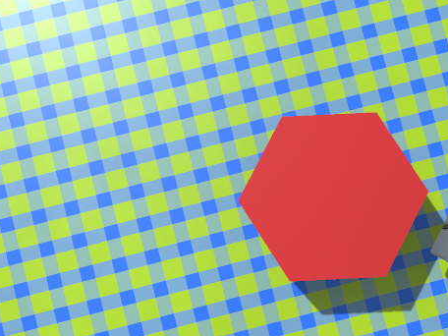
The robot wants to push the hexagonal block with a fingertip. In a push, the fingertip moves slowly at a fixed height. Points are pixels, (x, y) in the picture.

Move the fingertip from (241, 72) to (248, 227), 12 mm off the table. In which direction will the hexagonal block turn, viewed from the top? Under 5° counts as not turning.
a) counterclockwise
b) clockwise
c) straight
a
